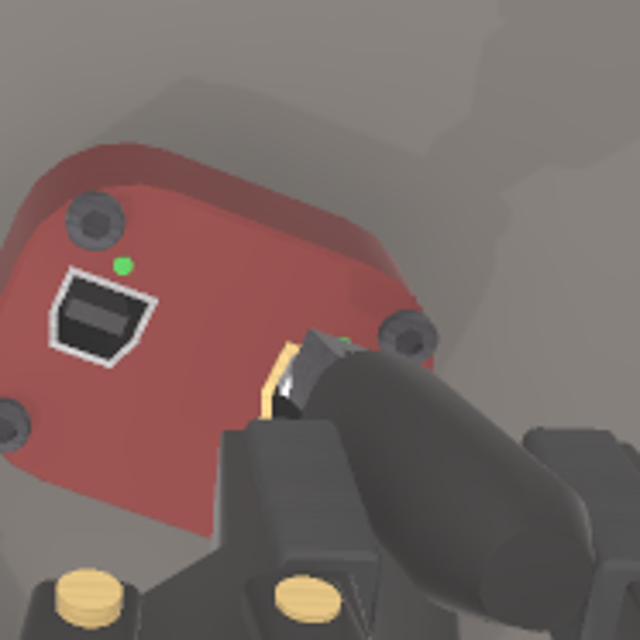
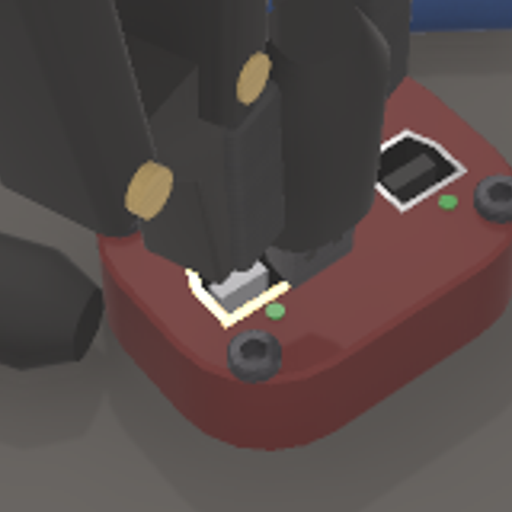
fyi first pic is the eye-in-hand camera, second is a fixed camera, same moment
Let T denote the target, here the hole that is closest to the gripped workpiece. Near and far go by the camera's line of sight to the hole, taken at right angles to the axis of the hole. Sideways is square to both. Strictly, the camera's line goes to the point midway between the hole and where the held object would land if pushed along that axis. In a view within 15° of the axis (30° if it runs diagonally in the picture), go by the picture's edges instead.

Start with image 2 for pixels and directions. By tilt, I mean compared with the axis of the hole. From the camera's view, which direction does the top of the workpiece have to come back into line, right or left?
Left
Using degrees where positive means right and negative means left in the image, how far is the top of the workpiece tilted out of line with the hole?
2°
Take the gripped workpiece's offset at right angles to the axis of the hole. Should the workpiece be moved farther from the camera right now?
Yes
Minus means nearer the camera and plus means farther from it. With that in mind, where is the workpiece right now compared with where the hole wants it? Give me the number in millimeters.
-3.6 mm
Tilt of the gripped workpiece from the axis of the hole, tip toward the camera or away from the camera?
away
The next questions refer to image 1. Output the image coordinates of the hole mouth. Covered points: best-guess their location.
(313, 399)
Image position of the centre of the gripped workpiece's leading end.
(328, 372)
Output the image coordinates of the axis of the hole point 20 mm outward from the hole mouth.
(350, 500)
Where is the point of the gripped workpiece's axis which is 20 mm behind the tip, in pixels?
(407, 451)
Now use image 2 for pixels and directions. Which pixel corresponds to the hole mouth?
(238, 273)
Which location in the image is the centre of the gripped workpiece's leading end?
(301, 246)
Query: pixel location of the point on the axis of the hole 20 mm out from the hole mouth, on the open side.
(232, 157)
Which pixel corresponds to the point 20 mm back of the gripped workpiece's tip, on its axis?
(307, 155)
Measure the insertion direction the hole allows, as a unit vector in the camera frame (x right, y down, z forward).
[0.05, 0.69, 0.72]
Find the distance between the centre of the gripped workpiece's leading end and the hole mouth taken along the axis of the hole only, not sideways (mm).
9.2 mm
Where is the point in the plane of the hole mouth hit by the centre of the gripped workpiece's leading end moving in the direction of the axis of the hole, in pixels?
(302, 298)
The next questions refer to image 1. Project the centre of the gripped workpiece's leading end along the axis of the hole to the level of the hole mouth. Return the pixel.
(312, 331)
